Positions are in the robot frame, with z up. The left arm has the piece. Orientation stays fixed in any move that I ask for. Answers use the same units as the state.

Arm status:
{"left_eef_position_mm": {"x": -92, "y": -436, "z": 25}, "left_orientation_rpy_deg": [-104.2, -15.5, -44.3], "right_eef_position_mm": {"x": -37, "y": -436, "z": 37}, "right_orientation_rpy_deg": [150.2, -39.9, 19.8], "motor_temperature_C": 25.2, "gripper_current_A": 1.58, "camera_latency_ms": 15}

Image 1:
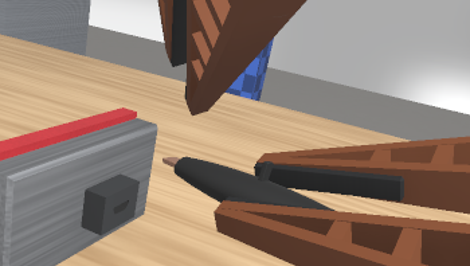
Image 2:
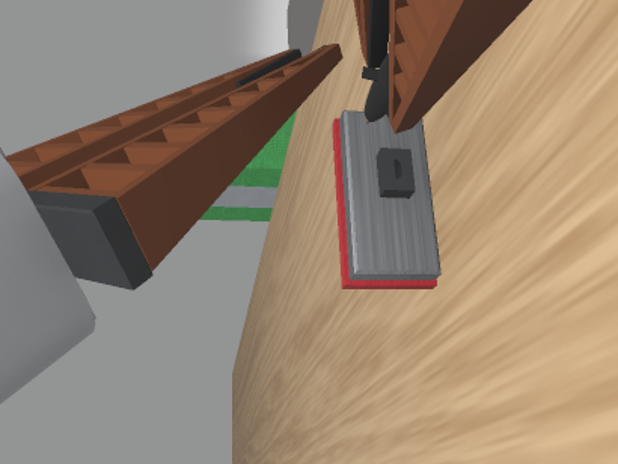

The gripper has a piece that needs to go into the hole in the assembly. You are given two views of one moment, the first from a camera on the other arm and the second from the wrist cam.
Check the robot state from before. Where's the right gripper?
{"x": -37, "y": -436, "z": 37}
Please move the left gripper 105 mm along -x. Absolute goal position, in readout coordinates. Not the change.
{"x": -197, "y": -436, "z": 25}
